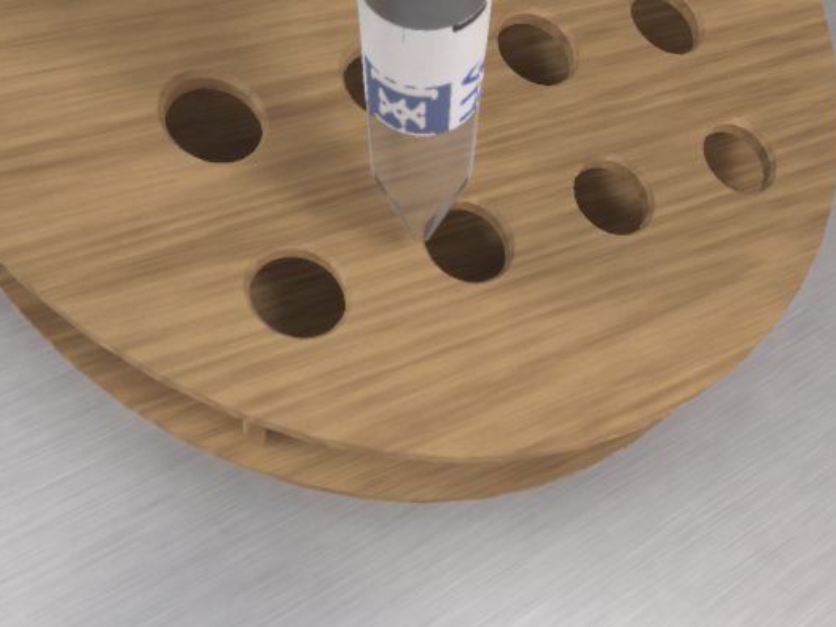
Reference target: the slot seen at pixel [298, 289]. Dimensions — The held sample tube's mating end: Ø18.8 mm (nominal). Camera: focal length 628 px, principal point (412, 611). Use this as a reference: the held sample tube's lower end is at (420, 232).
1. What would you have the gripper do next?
Swing the held sample tube's top 13° to the right, pivoting on its tip. Move the held sample tube 22.0 mm to the left and 16.9 mm nearer to the camera. Then push it straight in.
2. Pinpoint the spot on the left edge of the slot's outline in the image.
(249, 275)
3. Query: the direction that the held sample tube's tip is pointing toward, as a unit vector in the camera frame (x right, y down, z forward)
[0.00, 0.16, 0.99]
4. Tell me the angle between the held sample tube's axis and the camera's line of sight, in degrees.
41
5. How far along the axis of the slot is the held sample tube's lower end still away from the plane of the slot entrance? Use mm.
5.9 mm
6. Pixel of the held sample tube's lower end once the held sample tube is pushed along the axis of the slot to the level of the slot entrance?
(414, 251)
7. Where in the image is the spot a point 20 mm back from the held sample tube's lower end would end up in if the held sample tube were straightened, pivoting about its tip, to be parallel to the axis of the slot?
(446, 150)
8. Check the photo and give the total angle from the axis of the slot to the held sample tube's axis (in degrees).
13
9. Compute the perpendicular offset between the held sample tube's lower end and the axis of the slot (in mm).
27.7
